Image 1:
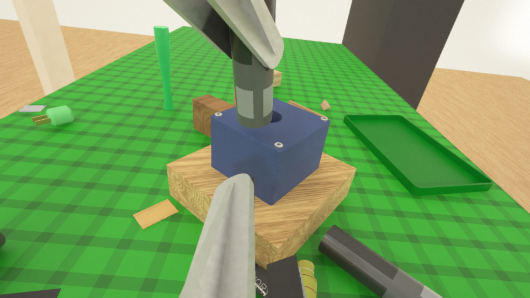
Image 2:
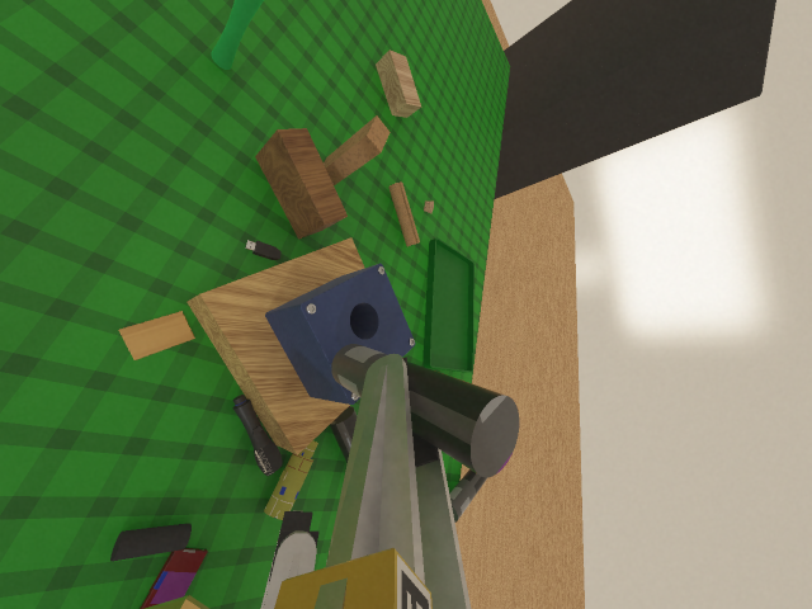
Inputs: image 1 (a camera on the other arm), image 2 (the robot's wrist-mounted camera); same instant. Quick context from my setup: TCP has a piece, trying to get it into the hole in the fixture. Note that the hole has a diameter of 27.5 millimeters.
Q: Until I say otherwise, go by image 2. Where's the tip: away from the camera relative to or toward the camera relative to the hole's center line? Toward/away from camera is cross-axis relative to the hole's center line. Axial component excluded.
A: toward
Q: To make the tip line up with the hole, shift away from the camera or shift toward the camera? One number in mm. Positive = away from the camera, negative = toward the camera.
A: 24.7
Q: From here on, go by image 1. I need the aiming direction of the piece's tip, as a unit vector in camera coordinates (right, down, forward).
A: [-0.01, 0.70, 0.72]
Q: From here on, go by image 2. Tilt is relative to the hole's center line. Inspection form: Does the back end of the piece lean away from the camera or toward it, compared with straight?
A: The back end leans 10.0° toward the camera.
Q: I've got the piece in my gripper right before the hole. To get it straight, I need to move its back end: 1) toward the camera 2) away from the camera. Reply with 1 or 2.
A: 2
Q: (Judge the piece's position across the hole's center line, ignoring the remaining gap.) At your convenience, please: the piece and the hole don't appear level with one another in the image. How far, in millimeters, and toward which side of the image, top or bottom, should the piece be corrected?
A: Toward the top, 29.4 mm
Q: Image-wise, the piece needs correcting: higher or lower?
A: Higher
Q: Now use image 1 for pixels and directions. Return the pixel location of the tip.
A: (254, 116)
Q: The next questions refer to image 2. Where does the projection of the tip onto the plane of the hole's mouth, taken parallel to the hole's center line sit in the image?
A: (337, 364)
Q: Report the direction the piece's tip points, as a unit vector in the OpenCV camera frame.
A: [-0.61, -0.05, 0.79]
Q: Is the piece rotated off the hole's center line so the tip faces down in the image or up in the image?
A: up
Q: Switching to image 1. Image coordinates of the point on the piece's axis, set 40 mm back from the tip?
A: (253, 69)
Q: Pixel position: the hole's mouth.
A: (267, 115)
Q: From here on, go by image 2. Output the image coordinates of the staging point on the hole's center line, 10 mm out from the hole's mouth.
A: (373, 319)
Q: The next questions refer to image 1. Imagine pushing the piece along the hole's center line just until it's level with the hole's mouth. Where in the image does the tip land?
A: (253, 134)
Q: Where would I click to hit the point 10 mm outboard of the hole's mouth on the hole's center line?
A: (268, 105)
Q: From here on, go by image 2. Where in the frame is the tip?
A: (351, 365)
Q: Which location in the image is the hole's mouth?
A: (365, 321)
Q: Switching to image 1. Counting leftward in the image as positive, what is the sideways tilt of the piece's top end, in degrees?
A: 4.8°
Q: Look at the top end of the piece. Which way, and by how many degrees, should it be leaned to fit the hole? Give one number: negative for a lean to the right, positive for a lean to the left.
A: -4.8°
